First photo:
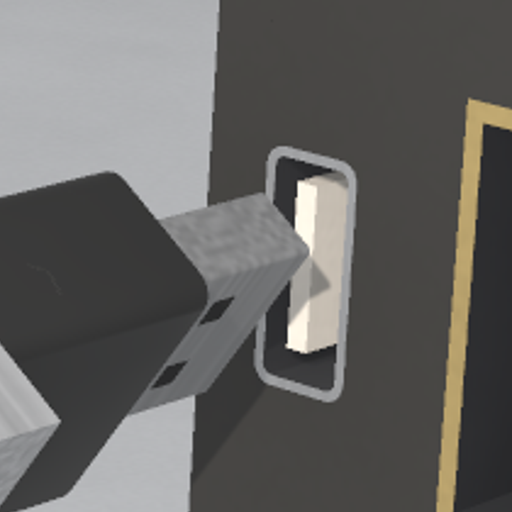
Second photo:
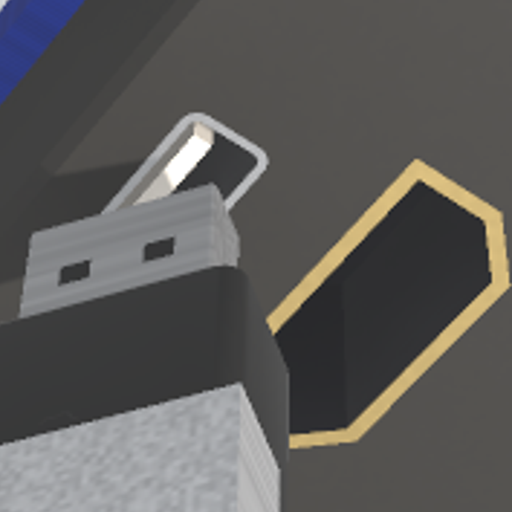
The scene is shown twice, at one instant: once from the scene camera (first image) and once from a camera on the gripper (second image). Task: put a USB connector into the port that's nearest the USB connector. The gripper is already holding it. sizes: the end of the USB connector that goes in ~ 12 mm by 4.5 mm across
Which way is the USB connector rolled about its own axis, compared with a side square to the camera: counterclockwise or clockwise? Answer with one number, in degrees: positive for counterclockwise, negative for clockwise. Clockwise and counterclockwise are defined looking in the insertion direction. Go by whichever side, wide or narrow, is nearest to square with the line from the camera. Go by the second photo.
24.7

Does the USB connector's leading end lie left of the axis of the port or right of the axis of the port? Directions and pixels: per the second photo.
left

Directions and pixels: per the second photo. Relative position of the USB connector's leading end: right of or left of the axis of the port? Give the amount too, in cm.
left, 0.20 cm

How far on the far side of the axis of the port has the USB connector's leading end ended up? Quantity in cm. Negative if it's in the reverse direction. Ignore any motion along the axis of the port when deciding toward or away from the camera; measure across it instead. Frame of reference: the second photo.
-0.03

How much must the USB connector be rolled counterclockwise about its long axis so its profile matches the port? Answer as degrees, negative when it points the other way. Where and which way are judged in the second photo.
34.7

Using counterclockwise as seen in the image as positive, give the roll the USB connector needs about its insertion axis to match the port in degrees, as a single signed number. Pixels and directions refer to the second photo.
34.7
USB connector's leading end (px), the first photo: [235, 292]
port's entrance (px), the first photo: [305, 274]
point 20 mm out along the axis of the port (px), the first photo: [63, 343]
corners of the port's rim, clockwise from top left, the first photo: [276, 153], [349, 173], [334, 394], [262, 372]
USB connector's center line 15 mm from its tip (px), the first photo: [52, 345]
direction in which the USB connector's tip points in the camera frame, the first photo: [0.63, -0.16, 0.76]
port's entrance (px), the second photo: [169, 206]
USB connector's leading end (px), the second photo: [135, 234]
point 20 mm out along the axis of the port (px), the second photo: [154, 409]
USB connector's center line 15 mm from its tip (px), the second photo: [120, 389]
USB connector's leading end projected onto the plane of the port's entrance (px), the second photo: [138, 199]
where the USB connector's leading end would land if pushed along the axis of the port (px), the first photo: [278, 280]
